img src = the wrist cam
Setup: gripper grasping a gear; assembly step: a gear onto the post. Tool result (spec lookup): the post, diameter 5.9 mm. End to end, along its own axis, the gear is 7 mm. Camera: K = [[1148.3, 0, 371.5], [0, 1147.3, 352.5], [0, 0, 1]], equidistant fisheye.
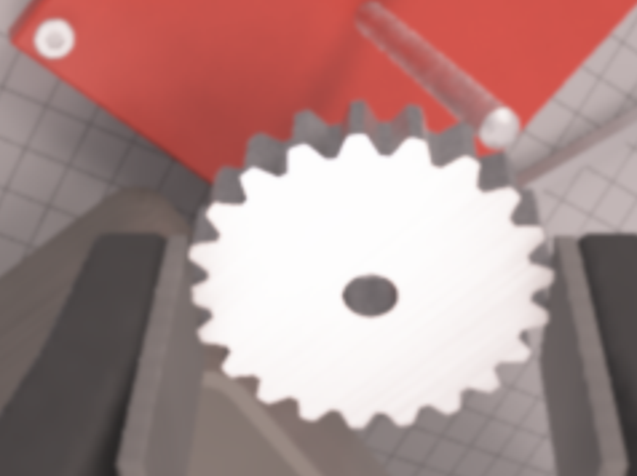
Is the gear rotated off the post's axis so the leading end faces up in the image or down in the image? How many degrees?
up, 8 deg
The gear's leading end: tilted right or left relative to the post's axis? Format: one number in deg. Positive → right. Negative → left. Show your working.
Leading end at (370, 255)
10 mm back along its center line: (370, 314)
If it were straight, that would be at (401, 299)
The difference has a component of 29.6 px left
At about 9.61 px/mm, that's 29.6 / 9.61 = 3.1 mm
Its back end leans asin(3.1 / 10) = 18° that way, so its leading end points right
Answer: 18
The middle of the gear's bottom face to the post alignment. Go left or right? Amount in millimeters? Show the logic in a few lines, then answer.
Leading end at (370, 255), post at (503, 132)
Gap along the axis ≈ 30.0 mm
Pushed straight on, it lands at (298, 151)
Its miss has a component of 207.5 px left
Scale that way ≈ 7.16 px/mm
Offset = 207.5 / 7.16 = 29.0 mm
Answer: right, 29.0 mm
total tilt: 20 deg
